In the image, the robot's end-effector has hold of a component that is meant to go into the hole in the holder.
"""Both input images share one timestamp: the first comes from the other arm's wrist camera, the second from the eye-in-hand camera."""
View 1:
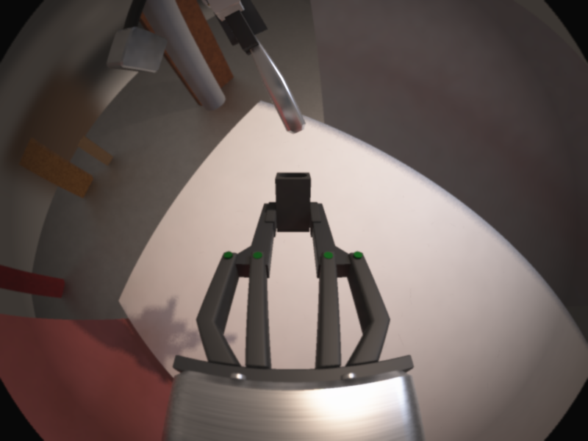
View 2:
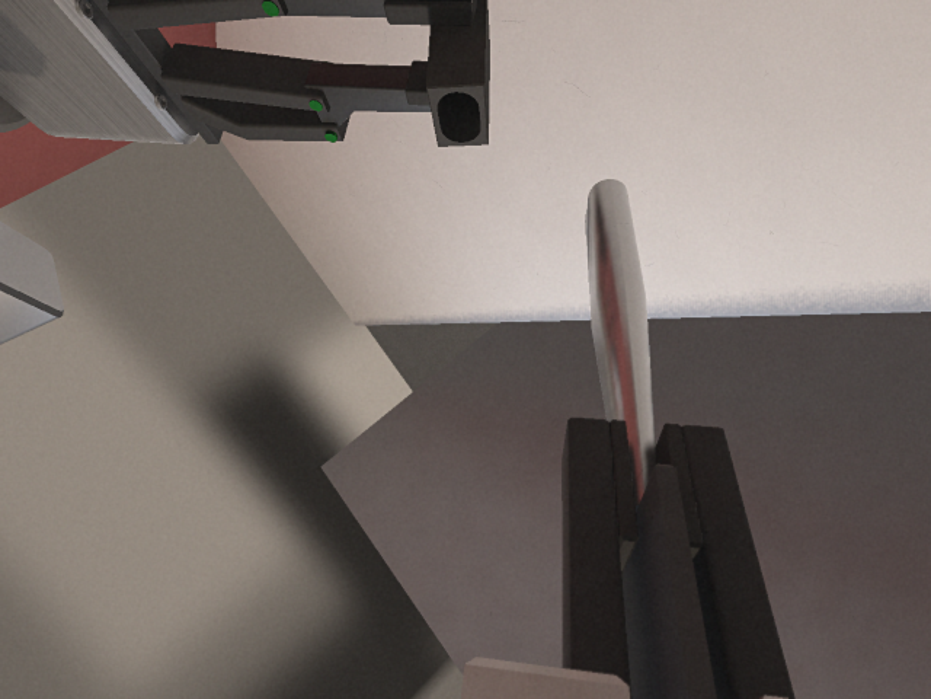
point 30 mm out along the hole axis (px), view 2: (455, 210)
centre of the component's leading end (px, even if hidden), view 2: (604, 200)
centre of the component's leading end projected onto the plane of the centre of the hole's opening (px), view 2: (599, 122)
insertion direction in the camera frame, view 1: [0.00, 0.88, 0.47]

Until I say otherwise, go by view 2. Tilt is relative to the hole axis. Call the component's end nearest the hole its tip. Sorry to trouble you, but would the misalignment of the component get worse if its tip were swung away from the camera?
Yes
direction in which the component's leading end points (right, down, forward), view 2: [0.13, -0.72, 0.68]

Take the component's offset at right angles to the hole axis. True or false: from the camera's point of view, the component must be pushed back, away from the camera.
False

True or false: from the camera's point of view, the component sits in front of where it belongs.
False
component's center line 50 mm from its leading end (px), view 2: (619, 332)
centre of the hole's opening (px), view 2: (459, 118)
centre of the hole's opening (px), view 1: (293, 174)
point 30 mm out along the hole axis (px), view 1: (293, 128)
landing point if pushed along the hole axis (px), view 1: (298, 162)
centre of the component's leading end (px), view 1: (298, 131)
